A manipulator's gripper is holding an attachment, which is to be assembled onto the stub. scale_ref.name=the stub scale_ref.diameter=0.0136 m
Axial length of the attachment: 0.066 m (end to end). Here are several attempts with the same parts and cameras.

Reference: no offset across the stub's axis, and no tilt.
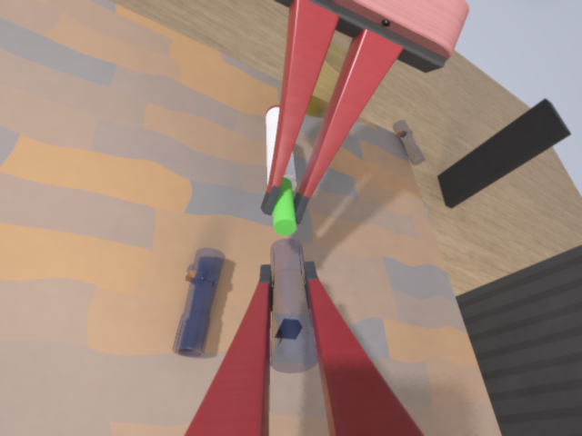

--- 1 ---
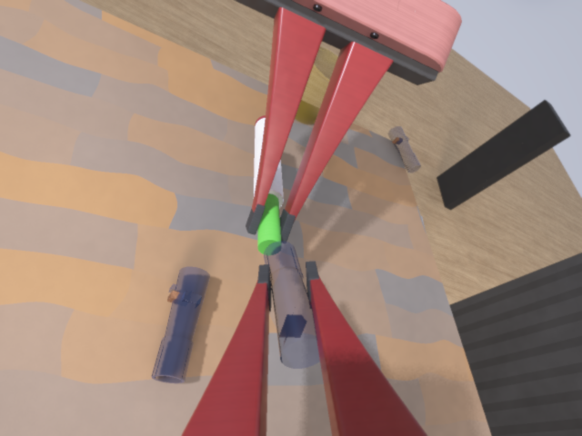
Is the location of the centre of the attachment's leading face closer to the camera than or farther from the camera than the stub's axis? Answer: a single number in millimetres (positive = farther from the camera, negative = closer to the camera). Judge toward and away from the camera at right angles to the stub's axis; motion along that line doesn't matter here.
1
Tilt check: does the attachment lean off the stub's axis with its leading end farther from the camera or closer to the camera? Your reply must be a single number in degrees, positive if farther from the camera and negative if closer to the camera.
8
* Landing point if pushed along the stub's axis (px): [279, 248]
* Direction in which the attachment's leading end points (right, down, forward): [-0.18, -0.57, 0.80]

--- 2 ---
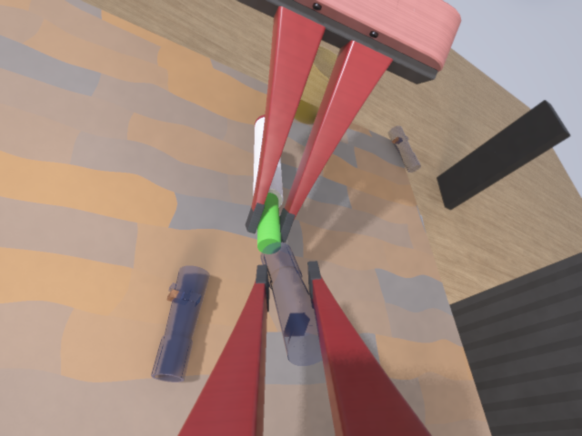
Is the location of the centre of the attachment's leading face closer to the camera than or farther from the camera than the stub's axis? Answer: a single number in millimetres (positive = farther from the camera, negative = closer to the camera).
2
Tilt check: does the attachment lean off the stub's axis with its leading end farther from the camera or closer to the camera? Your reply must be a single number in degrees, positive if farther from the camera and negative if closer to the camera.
10
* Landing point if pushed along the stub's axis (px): [276, 248]
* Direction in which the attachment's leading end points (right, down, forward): [-0.25, -0.53, 0.81]

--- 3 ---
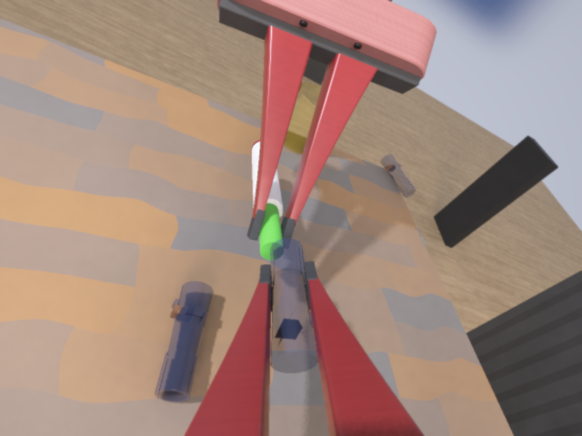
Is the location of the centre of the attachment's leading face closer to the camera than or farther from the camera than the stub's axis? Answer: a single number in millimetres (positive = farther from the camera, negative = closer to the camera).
-2
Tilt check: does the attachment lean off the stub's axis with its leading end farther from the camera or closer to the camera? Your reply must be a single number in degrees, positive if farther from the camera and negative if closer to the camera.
-8
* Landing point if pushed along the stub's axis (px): [286, 246]
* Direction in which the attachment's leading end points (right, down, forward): [-0.06, -0.69, 0.72]

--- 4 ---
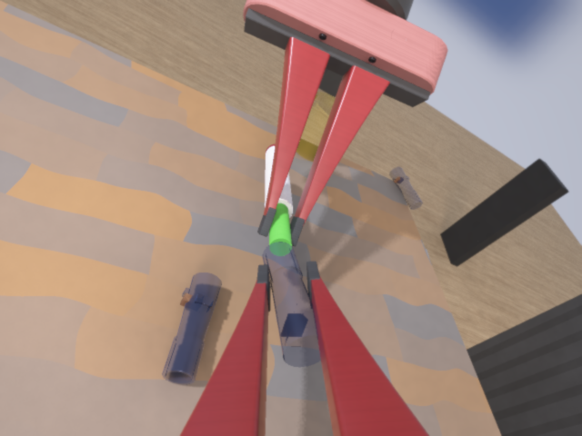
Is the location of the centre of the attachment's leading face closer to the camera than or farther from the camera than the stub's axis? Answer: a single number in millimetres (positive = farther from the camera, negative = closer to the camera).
-5
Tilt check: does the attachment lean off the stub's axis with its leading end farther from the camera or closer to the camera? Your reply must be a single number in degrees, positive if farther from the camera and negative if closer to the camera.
0
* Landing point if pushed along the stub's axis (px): [277, 241]
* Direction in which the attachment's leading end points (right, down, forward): [-0.21, -0.54, 0.82]

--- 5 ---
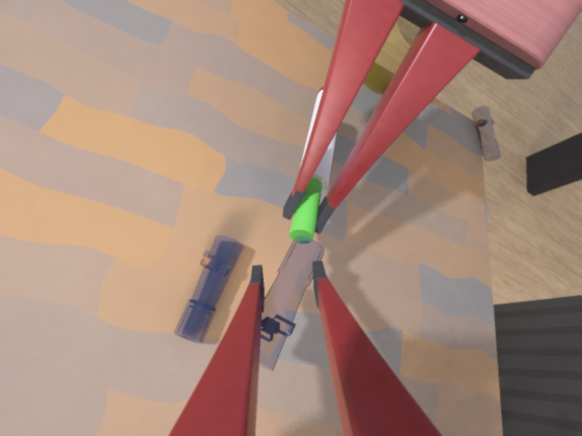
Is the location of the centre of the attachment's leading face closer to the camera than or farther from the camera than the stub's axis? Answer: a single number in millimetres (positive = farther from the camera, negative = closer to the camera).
-1
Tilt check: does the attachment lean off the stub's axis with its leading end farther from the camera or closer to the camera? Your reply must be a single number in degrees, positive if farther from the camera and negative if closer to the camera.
-10
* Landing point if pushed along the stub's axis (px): [310, 237]
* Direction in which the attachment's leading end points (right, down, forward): [0.42, -0.79, 0.44]

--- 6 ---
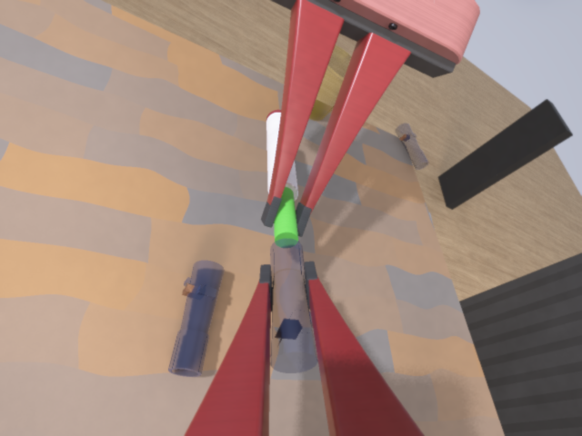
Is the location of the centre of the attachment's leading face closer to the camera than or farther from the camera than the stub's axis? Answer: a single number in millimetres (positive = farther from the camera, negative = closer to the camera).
2
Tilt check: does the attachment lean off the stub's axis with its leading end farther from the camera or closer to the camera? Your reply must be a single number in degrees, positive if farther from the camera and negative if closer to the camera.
0
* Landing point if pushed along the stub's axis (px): [285, 242]
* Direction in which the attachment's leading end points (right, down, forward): [-0.06, -0.69, 0.72]

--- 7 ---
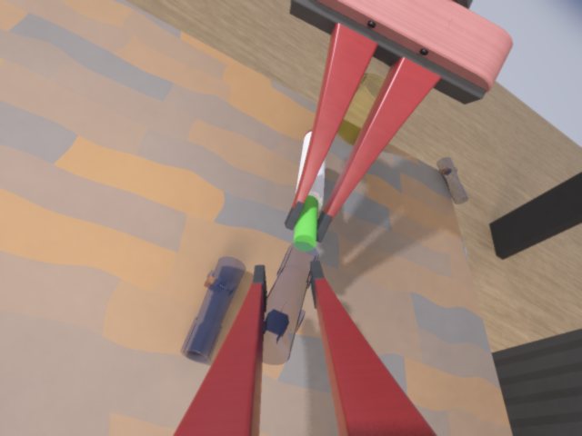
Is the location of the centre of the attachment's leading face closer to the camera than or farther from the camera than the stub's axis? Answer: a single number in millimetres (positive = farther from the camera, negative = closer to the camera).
-2
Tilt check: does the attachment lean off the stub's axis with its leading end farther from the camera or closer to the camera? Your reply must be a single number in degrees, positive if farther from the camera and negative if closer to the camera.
5
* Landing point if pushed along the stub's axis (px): [304, 240]
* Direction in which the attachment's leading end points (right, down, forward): [0.26, -0.52, 0.81]
